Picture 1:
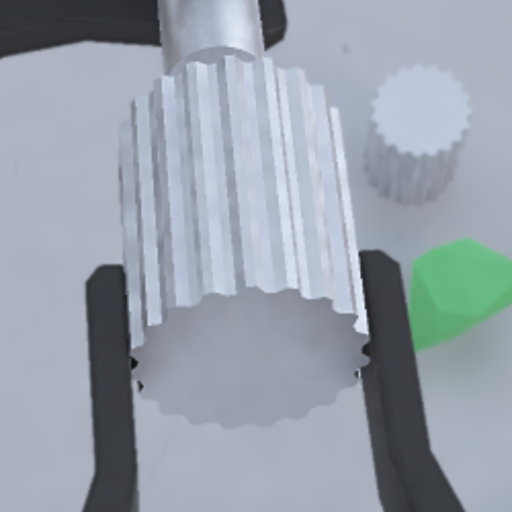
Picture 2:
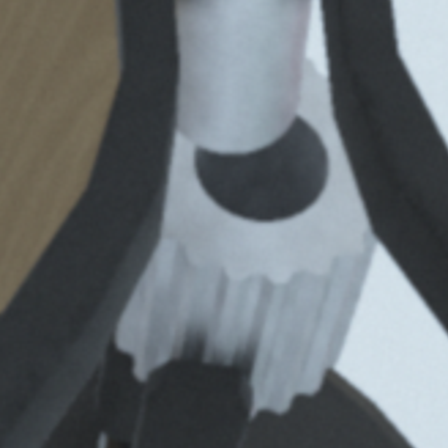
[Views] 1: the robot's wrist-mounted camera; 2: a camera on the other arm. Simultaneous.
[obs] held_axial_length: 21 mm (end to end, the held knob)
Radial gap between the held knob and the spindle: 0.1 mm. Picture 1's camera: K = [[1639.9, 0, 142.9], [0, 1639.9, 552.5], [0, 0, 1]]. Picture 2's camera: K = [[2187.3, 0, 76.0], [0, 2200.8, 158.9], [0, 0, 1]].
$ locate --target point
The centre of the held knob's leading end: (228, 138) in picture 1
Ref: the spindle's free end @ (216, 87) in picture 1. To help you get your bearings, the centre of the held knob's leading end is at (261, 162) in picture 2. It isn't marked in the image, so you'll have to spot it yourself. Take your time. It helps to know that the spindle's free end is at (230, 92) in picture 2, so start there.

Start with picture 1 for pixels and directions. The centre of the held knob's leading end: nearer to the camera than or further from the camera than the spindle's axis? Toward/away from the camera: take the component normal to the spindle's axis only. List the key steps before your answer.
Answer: Picture 1: leading end at (228, 138), spindle at (216, 87)
Picture 2: leading end at (261, 162), spindle at (230, 92)
Let g be the gap along the axis, d the offset away from picture 1's camera, and s the offset to the right in picture 1
s ≈ 0.5 mm
In picture 1 it looks 4.0 mm out along the axis: 0.67 g + 0.74 d = 4.0
In picture 2 it looks 2.4 mm across the axis (right is positive): -0.99 d + 0.12 s = 2.4
Solving: g = 8.6 mm, d = -2.4 mm
So: nearer
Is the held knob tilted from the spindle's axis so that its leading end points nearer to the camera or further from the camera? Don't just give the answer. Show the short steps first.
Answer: If it were straight, the held knob would be seen about 44° from end-on
It's seen about 47° from end-on
Its back end leans 47 - 44 = 3° further from the camera, so its leading end points nearer to the camera
So: nearer
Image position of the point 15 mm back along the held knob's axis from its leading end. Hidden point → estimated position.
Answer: (242, 291)
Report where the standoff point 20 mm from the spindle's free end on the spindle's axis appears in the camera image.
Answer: (236, 270)
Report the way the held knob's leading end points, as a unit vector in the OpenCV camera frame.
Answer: [-0.04, -0.87, 0.49]
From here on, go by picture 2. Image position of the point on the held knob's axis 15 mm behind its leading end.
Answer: (238, 269)
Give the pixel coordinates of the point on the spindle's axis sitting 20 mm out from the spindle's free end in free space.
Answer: (217, 245)
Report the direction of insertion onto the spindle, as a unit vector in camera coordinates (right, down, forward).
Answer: [-0.02, -0.50, -0.87]
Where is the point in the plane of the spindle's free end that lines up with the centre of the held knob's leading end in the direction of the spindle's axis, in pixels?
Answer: (269, 93)
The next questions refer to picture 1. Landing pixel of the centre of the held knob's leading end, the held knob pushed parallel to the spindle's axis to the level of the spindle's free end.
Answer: (220, 64)
